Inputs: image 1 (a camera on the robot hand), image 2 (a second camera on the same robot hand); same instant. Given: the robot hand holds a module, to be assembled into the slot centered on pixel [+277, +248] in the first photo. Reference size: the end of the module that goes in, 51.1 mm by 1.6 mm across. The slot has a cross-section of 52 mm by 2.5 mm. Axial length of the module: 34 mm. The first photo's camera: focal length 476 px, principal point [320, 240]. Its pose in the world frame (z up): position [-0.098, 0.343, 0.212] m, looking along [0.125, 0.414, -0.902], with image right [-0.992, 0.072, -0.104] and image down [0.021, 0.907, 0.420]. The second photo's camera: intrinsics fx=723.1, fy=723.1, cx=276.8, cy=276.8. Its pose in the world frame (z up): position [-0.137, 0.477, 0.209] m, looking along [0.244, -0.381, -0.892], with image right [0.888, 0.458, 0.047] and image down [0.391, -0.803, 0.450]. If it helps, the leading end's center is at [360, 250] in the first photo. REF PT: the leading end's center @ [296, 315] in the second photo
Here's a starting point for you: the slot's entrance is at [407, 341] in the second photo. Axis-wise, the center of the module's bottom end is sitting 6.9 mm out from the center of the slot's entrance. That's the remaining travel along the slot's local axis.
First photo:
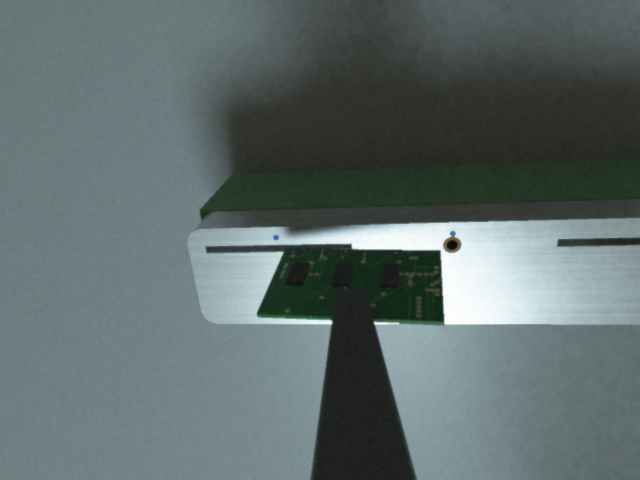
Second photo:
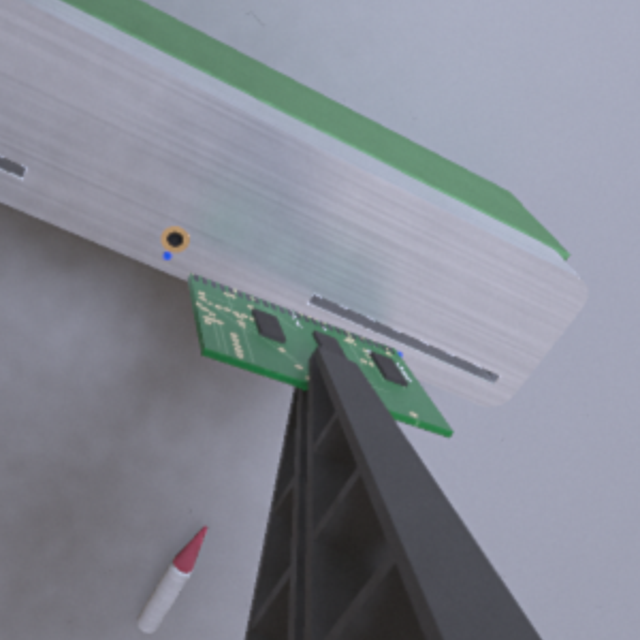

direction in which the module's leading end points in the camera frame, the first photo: [0.18, -0.53, 0.83]
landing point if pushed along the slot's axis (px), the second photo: [294, 300]
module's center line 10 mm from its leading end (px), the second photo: [306, 335]
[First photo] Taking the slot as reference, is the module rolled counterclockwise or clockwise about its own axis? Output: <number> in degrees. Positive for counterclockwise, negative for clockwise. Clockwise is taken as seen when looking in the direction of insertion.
0.9
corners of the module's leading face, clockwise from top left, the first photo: [287, 247], [439, 249], [439, 253], [287, 251]
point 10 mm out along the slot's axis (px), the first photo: [271, 261]
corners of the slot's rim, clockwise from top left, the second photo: [313, 294], [499, 376], [494, 384], [308, 303]
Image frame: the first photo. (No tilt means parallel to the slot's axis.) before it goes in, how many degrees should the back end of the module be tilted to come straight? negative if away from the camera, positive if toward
+8.4°
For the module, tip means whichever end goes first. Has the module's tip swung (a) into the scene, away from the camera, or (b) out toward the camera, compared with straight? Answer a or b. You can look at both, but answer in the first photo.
b
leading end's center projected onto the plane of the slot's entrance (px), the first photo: [361, 241]
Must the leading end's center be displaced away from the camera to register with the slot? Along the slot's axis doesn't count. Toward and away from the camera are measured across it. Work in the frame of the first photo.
yes
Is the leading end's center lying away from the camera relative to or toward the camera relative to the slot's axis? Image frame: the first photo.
toward
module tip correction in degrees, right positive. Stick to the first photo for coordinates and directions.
-2.7
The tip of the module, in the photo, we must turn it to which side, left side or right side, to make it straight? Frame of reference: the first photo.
left
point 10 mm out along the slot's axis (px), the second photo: [416, 364]
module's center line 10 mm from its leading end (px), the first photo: [357, 268]
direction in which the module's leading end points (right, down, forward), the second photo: [-0.18, -0.38, 0.91]
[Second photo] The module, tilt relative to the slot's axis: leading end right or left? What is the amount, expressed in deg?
8.6 deg left
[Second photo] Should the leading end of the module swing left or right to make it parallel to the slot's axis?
right
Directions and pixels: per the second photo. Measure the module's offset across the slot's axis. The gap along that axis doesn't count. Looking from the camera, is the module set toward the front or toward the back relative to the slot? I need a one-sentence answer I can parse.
It is set toward the front.
